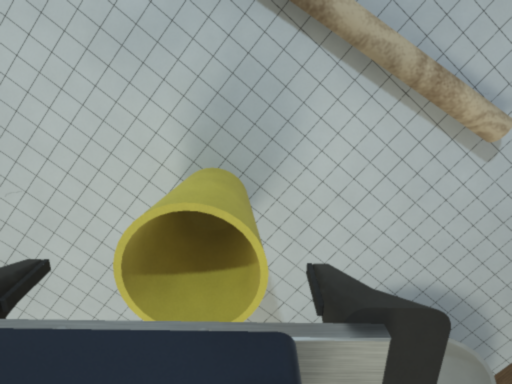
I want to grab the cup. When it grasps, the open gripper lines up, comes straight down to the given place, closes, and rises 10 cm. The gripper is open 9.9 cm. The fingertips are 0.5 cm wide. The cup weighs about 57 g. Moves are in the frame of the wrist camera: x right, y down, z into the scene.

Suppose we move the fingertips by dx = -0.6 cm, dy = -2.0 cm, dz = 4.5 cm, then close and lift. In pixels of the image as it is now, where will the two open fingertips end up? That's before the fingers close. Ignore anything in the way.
[91, 207] and [282, 210]

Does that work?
Yes

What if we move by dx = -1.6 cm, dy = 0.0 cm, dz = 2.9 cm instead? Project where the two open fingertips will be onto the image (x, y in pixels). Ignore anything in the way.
[54, 251] and [264, 254]
